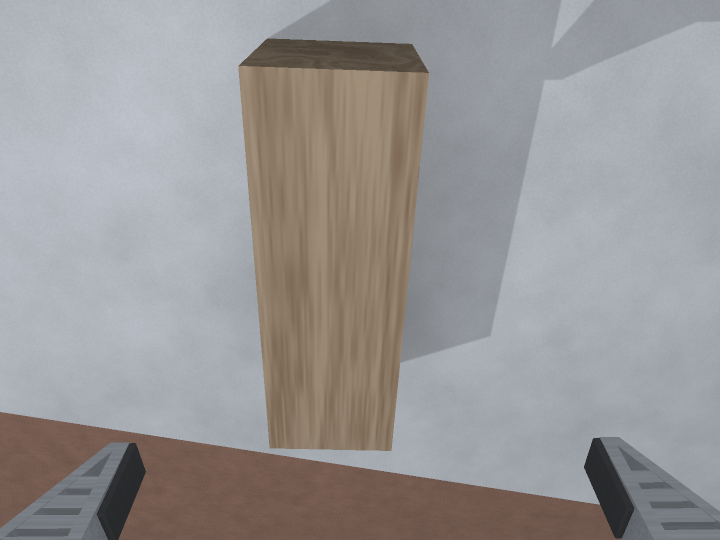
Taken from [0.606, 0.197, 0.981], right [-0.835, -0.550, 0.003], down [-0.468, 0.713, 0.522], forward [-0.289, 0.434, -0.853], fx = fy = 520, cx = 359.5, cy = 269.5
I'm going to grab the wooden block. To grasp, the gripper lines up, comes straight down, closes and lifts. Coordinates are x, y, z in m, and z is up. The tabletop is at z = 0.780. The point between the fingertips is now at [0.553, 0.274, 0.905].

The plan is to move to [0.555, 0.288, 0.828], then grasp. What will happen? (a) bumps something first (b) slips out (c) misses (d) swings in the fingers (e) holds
e

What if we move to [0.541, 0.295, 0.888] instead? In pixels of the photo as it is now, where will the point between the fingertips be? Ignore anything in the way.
[358, 459]

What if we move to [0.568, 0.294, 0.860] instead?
[286, 349]

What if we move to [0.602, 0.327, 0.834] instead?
[163, 320]

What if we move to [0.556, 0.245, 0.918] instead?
[445, 415]

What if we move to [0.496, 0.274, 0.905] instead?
[555, 538]

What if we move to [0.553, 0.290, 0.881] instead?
[331, 412]
